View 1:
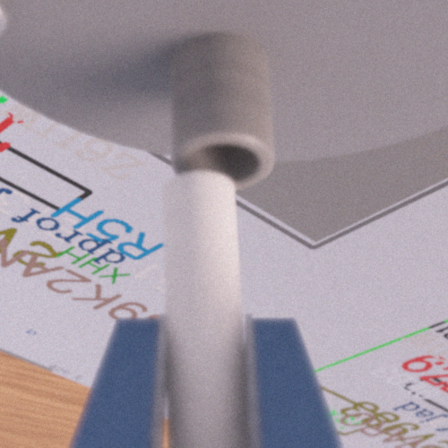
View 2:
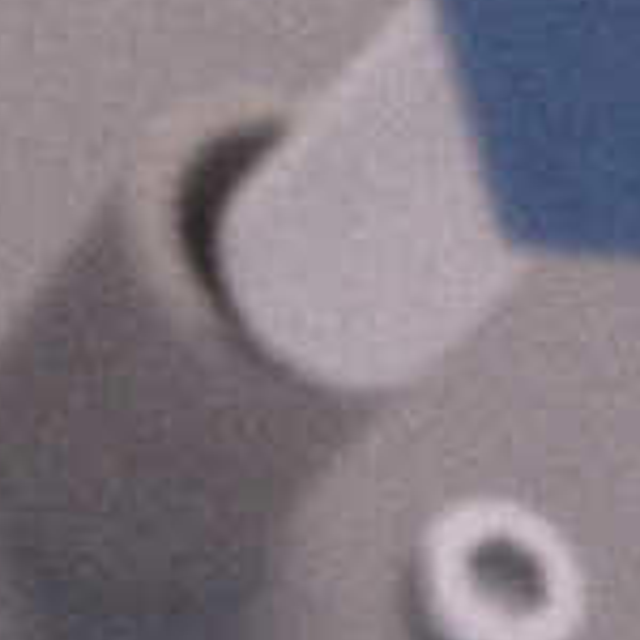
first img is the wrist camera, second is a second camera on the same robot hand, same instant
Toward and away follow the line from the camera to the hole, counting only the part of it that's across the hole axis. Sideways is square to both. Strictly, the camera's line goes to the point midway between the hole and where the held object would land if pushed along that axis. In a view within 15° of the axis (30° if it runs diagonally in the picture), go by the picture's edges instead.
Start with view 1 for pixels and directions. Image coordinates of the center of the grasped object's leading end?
[198, 189]

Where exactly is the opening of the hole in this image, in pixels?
[222, 166]

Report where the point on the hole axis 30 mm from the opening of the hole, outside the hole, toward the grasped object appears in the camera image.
[231, 430]

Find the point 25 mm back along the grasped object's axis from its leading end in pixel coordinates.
[207, 413]

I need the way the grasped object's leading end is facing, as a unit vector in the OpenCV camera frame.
[-0.04, -0.88, 0.48]

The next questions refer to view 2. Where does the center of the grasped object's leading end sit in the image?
[338, 275]

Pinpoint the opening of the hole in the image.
[297, 236]

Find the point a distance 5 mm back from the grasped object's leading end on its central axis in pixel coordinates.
[413, 195]

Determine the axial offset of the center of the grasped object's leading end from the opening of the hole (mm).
2.6 mm

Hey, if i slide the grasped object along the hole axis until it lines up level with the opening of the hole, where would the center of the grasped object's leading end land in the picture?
[305, 314]

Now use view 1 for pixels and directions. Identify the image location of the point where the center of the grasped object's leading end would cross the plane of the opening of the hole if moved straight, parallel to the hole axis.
[198, 170]

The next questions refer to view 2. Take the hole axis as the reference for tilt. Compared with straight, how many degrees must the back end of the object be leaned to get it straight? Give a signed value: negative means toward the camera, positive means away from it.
-2°

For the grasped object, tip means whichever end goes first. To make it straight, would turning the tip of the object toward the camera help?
No

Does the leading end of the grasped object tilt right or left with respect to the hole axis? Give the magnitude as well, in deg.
Left, 2°

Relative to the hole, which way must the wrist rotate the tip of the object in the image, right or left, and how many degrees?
Right, 2 degrees

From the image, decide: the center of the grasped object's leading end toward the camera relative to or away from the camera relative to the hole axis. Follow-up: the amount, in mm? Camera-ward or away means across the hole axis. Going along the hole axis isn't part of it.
Toward, 2.2 mm

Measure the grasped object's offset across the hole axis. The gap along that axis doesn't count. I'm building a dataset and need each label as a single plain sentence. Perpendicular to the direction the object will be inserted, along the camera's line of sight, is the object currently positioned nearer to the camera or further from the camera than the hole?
It is positioned nearer to the camera.
